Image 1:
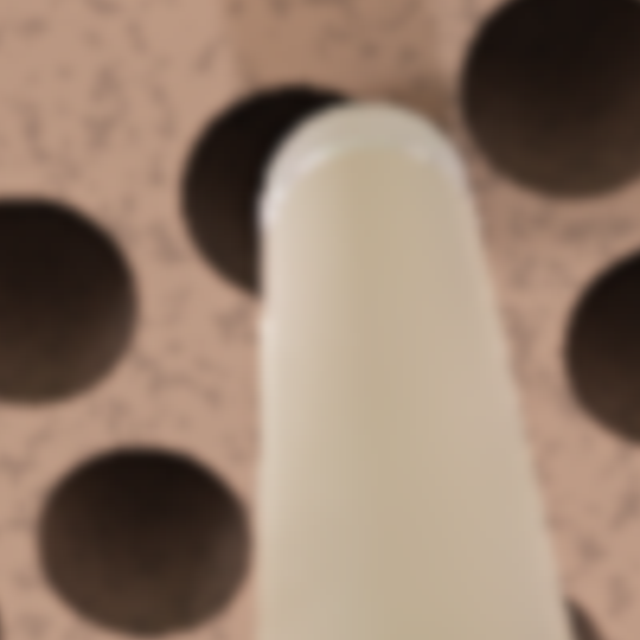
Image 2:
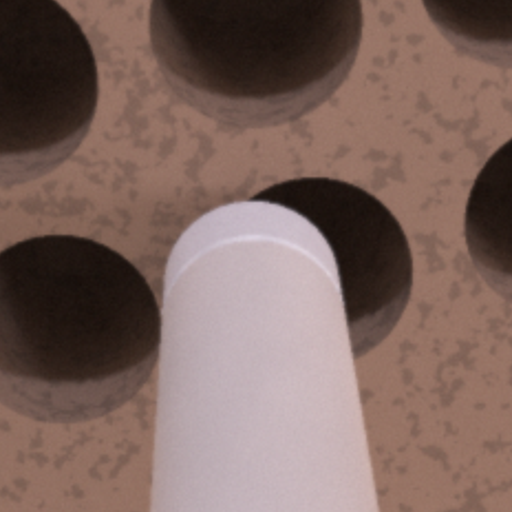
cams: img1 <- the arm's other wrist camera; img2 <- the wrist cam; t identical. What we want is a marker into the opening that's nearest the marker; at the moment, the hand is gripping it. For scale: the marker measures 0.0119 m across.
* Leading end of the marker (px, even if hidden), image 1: x=366, y=195
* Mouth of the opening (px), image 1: x=296, y=196
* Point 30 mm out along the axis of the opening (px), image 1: x=292, y=398
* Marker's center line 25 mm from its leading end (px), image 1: x=383, y=356
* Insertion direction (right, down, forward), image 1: [-0.03, -0.40, 0.92]
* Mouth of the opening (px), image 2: x=311, y=275
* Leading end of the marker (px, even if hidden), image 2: x=251, y=280
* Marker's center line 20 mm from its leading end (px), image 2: x=257, y=394
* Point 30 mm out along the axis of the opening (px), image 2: x=342, y=454
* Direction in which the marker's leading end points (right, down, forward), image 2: [-0.01, -0.41, 0.91]
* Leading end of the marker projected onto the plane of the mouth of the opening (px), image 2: x=250, y=273
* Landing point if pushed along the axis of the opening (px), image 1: x=366, y=188
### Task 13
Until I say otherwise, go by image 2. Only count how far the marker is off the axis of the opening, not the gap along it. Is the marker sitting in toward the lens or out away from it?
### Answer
in
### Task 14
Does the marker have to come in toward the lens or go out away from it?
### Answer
out
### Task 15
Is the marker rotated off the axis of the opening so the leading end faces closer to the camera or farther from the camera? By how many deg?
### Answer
0°
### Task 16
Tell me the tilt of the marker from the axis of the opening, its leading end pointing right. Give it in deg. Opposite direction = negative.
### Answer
1
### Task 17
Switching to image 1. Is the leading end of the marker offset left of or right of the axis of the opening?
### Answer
Right
